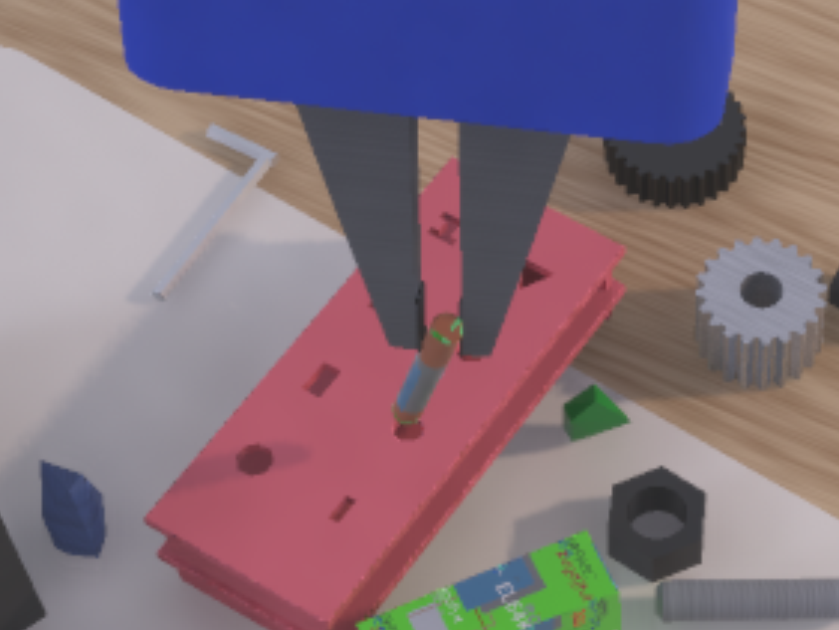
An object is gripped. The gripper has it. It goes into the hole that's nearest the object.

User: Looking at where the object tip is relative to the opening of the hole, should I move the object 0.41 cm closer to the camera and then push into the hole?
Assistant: Not yet. That move goes the wrong way. Swing the object's rear end 10° left and 18° farther from the camera, pivoting on its tip. Move the object 0.41 cm farther from the camera. Then guide it straight in.
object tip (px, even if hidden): [406, 411]
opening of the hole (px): [408, 427]
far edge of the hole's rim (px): [406, 415]
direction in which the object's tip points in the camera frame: [-0.29, 0.20, 0.94]
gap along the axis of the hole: 1.40 cm
